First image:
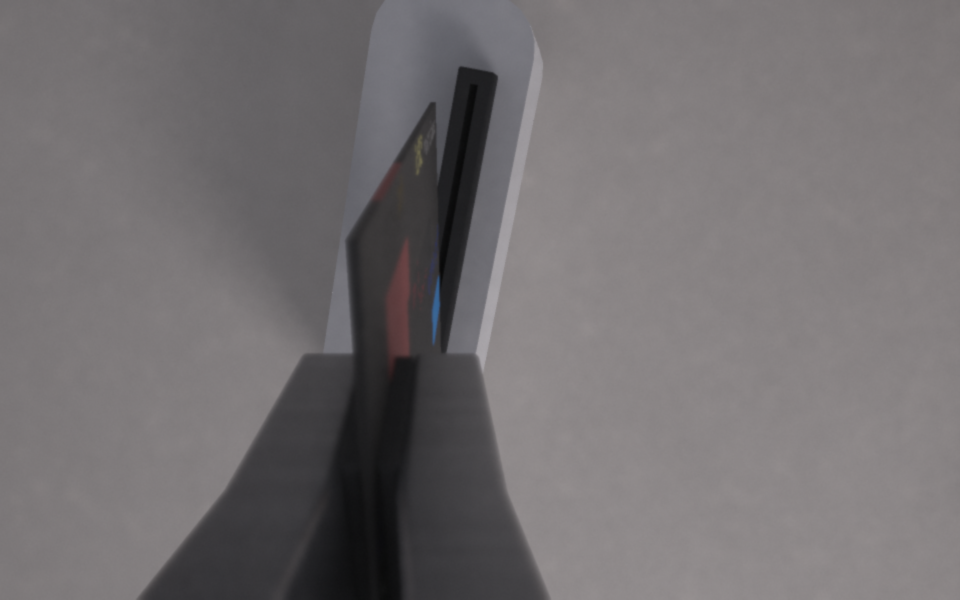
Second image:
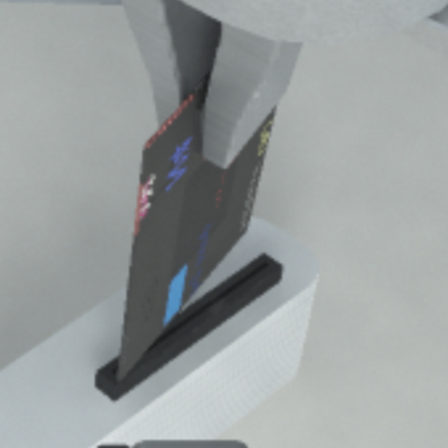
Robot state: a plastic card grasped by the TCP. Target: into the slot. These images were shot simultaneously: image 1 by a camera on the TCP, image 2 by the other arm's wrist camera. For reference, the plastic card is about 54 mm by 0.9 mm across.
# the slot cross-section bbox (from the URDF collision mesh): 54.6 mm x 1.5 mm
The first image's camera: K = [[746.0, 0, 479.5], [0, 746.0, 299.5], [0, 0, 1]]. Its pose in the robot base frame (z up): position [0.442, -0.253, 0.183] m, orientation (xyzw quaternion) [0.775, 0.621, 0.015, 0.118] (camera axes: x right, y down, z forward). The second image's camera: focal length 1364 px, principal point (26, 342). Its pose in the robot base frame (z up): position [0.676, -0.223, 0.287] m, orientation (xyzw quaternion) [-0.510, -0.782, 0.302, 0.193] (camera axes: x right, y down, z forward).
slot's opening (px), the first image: (447, 230)
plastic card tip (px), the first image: (436, 253)
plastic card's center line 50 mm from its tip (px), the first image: (413, 375)
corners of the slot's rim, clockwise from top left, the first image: (469, 88), (477, 89), (427, 360), (420, 359)
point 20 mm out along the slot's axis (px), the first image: (427, 243)
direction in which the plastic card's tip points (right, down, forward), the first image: [0.00, -0.35, 0.94]
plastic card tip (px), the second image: (184, 303)
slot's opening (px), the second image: (193, 316)
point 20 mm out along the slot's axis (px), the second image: (200, 257)
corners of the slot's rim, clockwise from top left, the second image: (113, 369), (262, 263), (267, 266), (118, 373)
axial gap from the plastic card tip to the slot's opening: 7 mm
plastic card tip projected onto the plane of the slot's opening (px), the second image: (181, 323)
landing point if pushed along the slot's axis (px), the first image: (443, 248)

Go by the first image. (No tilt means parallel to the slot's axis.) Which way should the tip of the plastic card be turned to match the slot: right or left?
Right

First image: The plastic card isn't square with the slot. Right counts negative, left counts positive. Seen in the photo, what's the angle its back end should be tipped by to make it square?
7°

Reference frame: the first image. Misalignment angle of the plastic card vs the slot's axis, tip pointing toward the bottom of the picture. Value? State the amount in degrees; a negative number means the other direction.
-9

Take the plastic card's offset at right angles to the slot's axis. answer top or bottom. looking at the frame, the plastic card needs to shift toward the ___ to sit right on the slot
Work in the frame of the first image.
top

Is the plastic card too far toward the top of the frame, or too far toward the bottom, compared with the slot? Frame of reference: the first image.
Too far toward the bottom

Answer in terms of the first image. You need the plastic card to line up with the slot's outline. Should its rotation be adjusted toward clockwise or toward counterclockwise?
It should be adjusted toward clockwise.

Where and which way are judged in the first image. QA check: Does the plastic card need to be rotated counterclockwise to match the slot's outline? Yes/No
No

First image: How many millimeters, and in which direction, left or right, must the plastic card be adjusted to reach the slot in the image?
1 mm, right

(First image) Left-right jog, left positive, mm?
-1 mm
